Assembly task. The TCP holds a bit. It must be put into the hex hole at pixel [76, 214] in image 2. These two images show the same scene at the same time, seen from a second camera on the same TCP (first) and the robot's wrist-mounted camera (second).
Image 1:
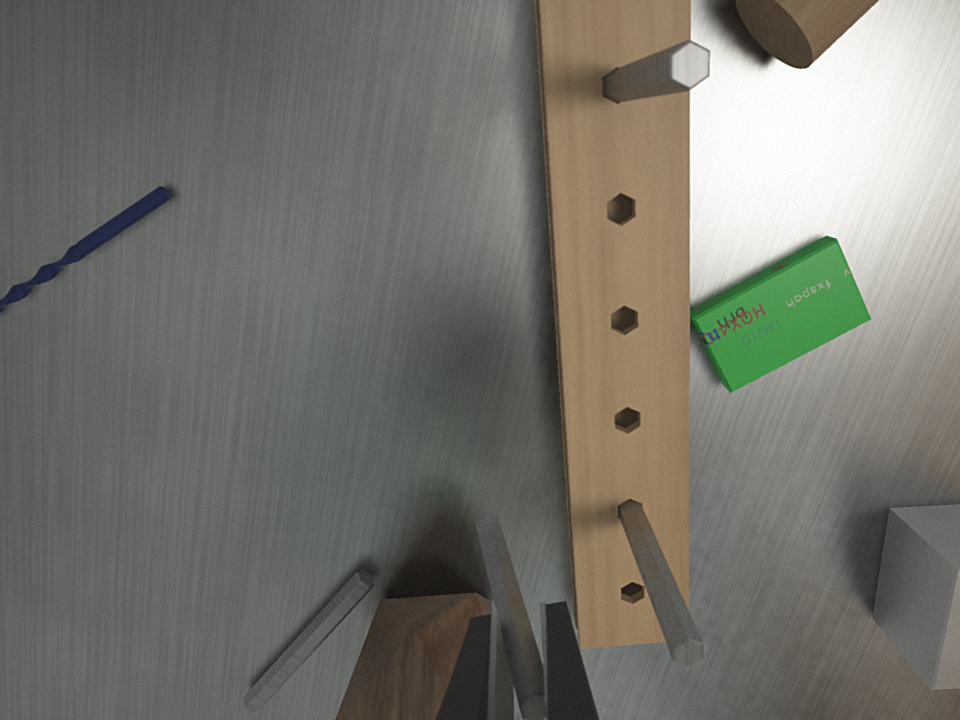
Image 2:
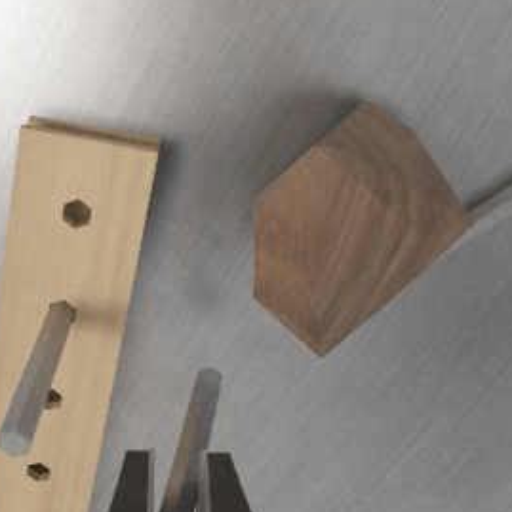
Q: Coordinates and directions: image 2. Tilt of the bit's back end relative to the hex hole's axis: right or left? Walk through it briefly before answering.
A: Tip at (210, 378)
30 mm back along its center line: (189, 464)
If it were straight, that would be at (209, 468)
The difference has a component of 20.5 px left
At about 5.51 px/mm, that's 20.5 / 5.51 = 3.7 mm
Its back end leans asin(3.7 / 30) = 7° that way, so its tip points right
Final answer: left

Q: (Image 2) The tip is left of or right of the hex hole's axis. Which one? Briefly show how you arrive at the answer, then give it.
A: Tip at (210, 378), hex hole at (76, 214)
Gap along the axis ≈ 7.0 mm
Pushed straight in, it lands at (210, 360)
Its miss has a component of 156.2 px right
Scale that way ≈ 4.7 px/mm
Offset = 156.2 / 4.7 = 33.2 mm
Final answer: right

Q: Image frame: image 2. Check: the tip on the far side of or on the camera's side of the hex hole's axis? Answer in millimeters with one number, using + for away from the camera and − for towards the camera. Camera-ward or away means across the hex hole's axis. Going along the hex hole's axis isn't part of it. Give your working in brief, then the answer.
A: Image 2: tip at (210, 378), hex hole at (76, 214)
Image 1: tip at (487, 522), hex hole at (632, 593)
Let g be the gap along the axis, d the offset away from image 2's camera, and s the offset to the right in image 2
s ≈ 33.2 mm
In image 2 it looks 20.7 mm out along the axis: 0.39 g + 0.88 d - 0.25 s = 20.7
In image 1 it looks -23.3 mm out along the axis: 0.64 g - 0.75 d - 0.16 s = -23.3
Solving: g = 6.9 mm, d = 29.9 mm
Final answer: 29.9

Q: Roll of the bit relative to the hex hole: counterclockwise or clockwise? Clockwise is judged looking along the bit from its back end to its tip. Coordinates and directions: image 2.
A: counterclockwise
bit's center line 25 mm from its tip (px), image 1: (505, 590)
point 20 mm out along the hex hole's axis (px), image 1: (652, 651)
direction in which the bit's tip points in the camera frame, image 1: [-0.13, -0.30, 0.94]
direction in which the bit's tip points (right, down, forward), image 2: [0.22, -0.31, 0.93]
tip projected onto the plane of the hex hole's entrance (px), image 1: (486, 506)

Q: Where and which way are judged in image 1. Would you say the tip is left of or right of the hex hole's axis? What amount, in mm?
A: 30.6 mm left

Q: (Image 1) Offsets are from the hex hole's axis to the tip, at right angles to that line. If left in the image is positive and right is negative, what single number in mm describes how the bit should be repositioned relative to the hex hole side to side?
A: -30.6 mm

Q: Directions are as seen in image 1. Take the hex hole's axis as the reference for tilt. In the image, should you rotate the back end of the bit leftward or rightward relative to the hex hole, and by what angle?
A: Leftward, 7°

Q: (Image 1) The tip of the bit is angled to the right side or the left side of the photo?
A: It is angled to the left side.

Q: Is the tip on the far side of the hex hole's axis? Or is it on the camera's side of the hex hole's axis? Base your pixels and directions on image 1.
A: camera's side
